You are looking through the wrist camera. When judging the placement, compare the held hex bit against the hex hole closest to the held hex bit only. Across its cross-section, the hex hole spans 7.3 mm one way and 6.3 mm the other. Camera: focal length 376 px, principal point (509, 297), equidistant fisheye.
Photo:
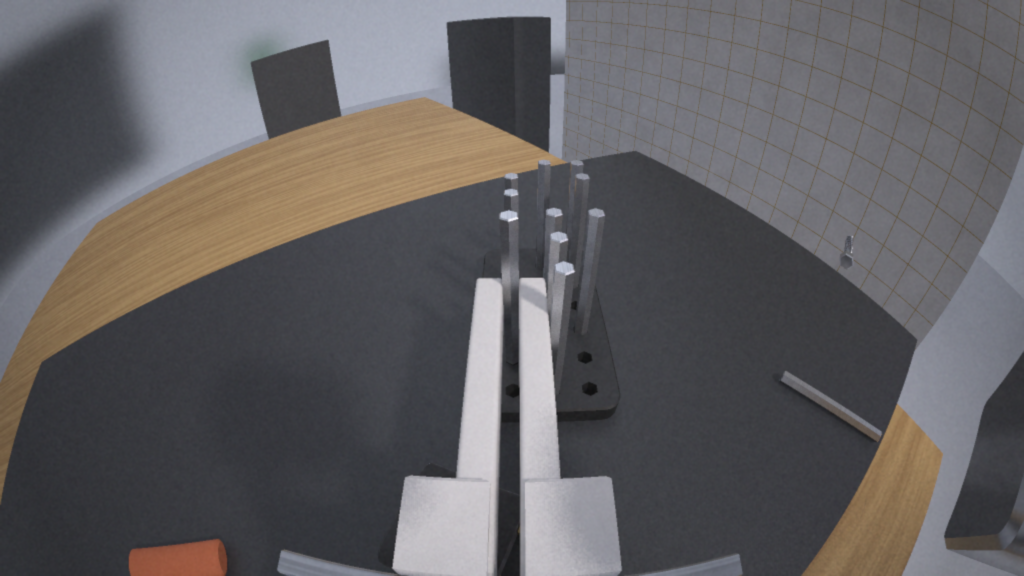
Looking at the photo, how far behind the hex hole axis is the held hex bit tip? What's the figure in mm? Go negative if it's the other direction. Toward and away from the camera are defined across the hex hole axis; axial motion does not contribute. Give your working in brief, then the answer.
Lower end at (512, 359), hex hole at (513, 358)
Gap along the axis ≈ 1.1 mm
Pushed straight in, it lands at (512, 360)
Its miss has a component of 1.7 px toward the viewer
Scale that way ≈ 1.82 px/mm
Offset = 1.7 / 1.82 = 0.9 mm
So: -0.9
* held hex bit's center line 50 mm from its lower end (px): (510, 264)
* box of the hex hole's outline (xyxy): [506, 352, 520, 365]
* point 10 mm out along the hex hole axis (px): (513, 343)
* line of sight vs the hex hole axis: 39°
